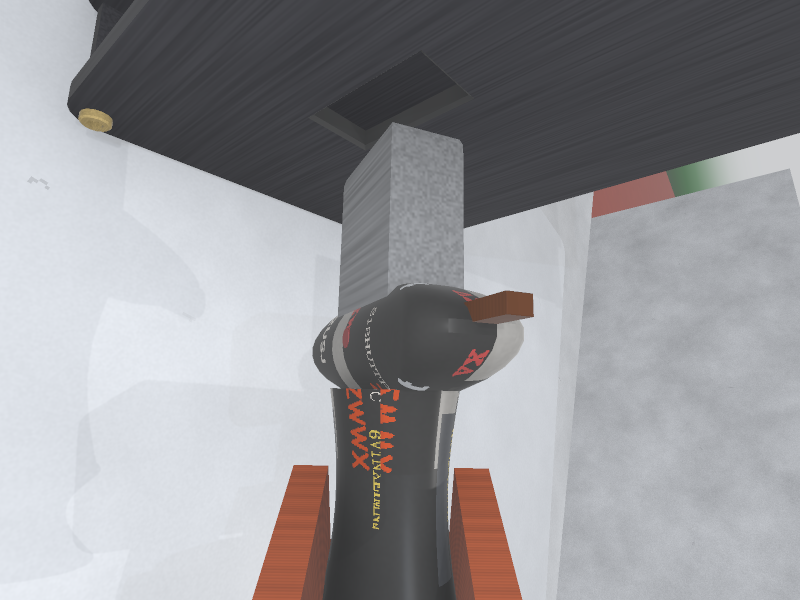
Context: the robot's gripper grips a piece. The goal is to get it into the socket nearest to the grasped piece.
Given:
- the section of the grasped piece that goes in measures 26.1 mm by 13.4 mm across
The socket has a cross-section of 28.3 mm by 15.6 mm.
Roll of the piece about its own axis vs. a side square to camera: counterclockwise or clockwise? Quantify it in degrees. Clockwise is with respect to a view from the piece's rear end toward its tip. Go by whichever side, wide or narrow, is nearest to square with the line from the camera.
Clockwise, 23°
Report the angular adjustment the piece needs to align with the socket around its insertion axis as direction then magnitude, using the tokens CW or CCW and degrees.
CW 26
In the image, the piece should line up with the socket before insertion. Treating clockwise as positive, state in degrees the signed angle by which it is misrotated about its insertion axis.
-26°
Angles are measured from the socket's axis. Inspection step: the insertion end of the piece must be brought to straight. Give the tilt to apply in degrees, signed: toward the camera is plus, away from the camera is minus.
-2°
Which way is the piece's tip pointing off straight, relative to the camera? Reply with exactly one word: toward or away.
toward
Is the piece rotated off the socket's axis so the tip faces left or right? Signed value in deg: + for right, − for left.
2
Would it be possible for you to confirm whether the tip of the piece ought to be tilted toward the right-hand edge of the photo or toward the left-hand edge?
It ought to be tilted toward the left-hand edge.
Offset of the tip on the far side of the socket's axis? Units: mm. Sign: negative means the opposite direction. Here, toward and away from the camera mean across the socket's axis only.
-2
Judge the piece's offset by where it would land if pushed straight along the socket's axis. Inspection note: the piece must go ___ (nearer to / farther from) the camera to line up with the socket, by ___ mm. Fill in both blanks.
Farther from, 2 mm
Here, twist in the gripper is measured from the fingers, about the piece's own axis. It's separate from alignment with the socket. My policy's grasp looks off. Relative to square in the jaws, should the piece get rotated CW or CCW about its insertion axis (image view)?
CCW
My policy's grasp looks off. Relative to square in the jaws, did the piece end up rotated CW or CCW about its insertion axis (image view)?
CW
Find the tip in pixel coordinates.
(397, 161)
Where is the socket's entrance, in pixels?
(388, 108)
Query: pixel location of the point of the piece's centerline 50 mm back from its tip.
(391, 430)
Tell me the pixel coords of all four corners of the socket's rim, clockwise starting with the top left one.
(313, 118), (420, 54), (468, 98), (365, 148)
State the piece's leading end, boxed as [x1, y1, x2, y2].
[346, 122, 459, 191]
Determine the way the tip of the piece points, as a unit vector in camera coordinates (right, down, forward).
[0.02, -0.98, 0.20]
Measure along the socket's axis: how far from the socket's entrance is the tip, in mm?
13 mm
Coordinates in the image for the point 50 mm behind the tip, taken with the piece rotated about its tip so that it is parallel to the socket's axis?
(400, 430)
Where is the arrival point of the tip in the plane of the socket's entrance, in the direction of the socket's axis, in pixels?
(397, 102)
